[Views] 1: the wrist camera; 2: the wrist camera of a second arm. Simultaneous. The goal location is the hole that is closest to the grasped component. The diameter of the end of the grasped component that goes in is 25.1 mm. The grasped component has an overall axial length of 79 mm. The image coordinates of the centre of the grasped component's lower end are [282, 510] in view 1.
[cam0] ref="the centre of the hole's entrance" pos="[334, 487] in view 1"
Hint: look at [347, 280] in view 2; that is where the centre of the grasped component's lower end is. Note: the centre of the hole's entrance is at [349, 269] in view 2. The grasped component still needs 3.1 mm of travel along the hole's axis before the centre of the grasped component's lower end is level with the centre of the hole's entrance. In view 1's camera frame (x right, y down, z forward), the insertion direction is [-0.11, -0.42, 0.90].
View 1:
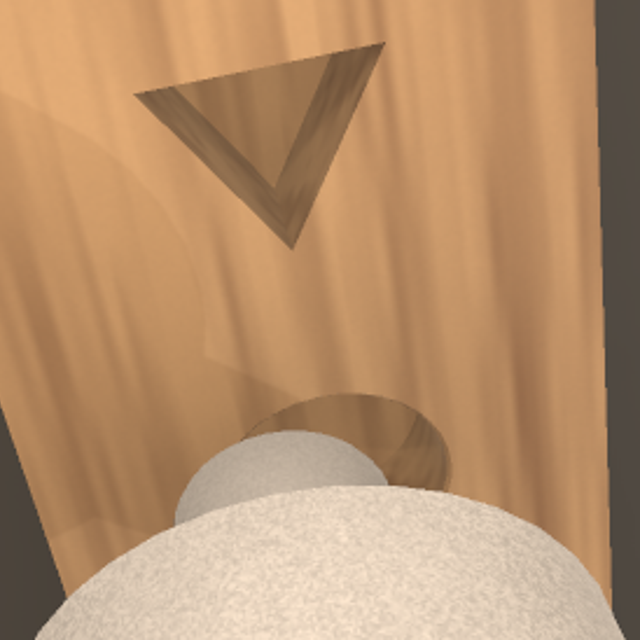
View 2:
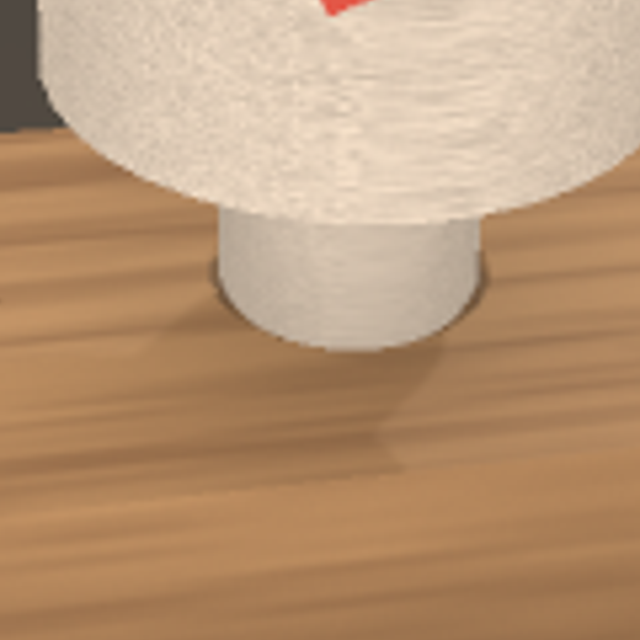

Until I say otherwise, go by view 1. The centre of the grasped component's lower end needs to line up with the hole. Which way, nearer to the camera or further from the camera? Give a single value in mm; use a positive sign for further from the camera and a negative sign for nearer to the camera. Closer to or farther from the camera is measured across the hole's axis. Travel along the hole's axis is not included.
2
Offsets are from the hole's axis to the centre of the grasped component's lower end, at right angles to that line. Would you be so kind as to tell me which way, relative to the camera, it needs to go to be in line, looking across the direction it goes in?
Away from the camera
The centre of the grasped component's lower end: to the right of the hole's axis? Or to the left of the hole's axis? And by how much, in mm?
Left, 7 mm
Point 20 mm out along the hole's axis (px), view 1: [373, 636]
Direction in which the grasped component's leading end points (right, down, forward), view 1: [-0.10, -0.43, 0.90]
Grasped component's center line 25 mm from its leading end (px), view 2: [356, 53]
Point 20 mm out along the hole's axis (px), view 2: [353, 94]
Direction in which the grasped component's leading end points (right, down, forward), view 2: [-0.05, 0.84, 0.55]
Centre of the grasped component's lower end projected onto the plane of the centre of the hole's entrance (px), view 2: [347, 306]
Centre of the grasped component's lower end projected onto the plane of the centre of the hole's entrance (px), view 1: [278, 490]
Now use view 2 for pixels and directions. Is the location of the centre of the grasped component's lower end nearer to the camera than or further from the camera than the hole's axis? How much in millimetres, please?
Nearer, 7 mm
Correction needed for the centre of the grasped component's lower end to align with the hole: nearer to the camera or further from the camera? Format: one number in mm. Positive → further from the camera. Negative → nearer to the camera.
7
